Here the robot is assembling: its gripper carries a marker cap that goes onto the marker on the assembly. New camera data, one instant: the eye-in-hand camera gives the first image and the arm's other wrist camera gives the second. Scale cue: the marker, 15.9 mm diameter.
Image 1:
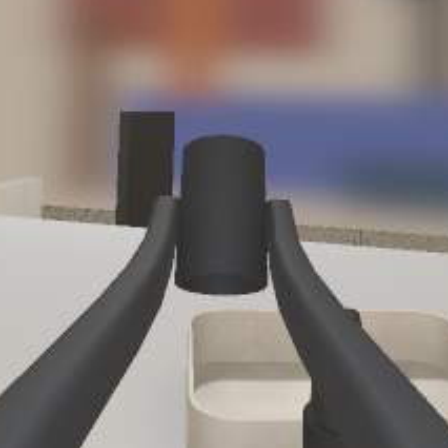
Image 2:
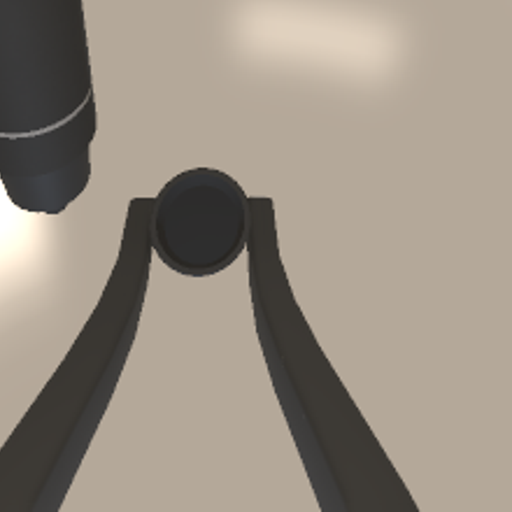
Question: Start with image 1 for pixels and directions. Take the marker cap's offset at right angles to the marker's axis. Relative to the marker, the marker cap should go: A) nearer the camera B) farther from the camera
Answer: B

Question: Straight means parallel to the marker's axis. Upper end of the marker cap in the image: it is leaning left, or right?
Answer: left

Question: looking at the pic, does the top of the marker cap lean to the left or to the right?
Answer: left

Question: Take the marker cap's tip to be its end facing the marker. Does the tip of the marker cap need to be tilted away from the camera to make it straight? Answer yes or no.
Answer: yes

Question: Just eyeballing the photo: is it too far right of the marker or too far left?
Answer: It's too far left.
